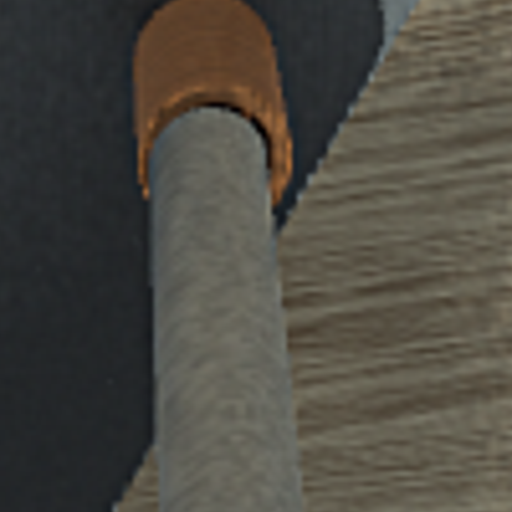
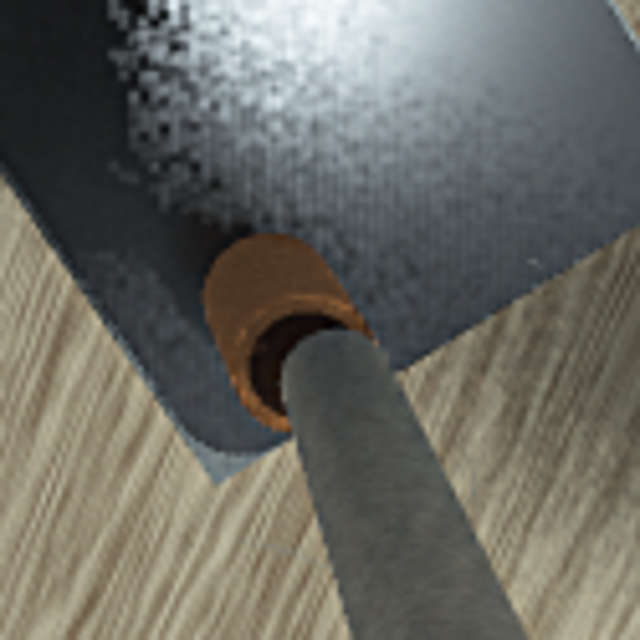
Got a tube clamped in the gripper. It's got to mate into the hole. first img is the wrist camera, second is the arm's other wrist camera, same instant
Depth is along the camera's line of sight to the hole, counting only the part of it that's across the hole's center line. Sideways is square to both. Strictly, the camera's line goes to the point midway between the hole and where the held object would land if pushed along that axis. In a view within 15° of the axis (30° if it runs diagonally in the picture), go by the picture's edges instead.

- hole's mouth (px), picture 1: x=215, y=162
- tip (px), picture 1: x=207, y=165
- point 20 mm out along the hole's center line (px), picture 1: x=225, y=248
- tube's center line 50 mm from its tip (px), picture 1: x=228, y=461
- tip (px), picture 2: x=337, y=383
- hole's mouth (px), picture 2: x=305, y=366
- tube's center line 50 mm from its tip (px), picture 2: x=401, y=548
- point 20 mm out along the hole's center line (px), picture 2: x=337, y=428
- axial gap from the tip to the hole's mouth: 5.7 mm
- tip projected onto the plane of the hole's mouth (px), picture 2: x=327, y=366
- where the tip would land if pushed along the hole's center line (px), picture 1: x=205, y=142
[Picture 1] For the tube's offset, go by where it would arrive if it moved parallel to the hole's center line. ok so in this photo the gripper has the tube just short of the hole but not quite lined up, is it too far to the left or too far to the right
too far to the left
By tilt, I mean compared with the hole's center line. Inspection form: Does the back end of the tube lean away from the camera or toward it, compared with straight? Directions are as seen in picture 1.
The back end leans 4.4° away from the camera.
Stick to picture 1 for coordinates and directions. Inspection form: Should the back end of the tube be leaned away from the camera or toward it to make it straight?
The back end should be leaned 4.4° toward the camera.
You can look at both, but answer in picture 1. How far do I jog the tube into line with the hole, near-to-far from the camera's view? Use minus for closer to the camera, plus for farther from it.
+2.1 mm
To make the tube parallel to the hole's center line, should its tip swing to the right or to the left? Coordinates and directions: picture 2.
left
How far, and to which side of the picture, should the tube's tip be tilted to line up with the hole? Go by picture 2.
2.1° to the left
